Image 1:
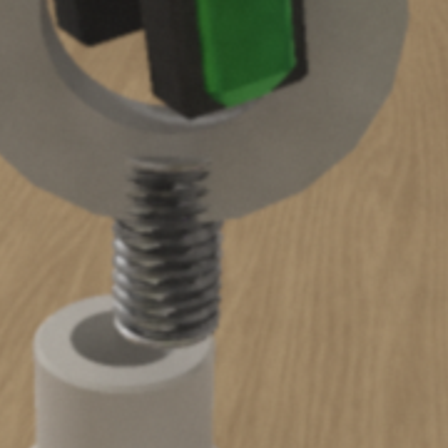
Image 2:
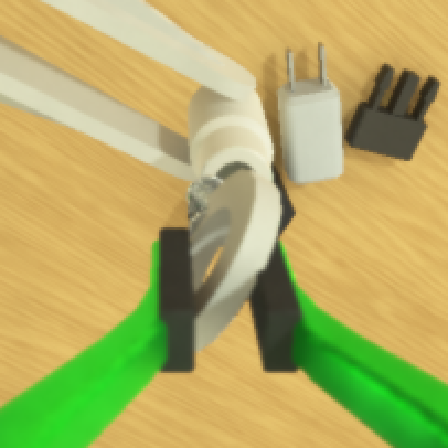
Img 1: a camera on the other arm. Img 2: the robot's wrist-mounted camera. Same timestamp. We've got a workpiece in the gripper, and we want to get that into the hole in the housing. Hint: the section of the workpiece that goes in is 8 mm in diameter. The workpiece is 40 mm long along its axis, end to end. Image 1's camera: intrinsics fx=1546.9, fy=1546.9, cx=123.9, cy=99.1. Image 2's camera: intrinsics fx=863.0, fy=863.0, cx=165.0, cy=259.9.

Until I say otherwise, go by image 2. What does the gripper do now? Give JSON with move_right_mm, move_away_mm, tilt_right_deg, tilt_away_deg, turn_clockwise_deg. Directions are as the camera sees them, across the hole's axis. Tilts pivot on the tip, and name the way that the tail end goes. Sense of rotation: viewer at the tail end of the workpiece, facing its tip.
{"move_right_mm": 5.6, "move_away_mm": 0.3, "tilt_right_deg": 0, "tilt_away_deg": 0, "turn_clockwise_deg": 0}
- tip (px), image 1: [166, 322]
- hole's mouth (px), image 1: [124, 337]
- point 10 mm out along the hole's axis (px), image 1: [124, 221]
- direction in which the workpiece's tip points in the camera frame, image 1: [0.00, 0.92, 0.39]
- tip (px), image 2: [207, 193]
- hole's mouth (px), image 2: [236, 181]
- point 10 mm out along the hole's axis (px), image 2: [239, 205]
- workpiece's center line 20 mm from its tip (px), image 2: [212, 246]
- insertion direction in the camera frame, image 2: [0.00, -0.51, 0.86]
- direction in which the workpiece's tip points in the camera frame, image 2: [0.00, -0.51, 0.86]
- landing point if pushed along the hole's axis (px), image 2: [206, 184]
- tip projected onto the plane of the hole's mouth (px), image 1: [165, 371]
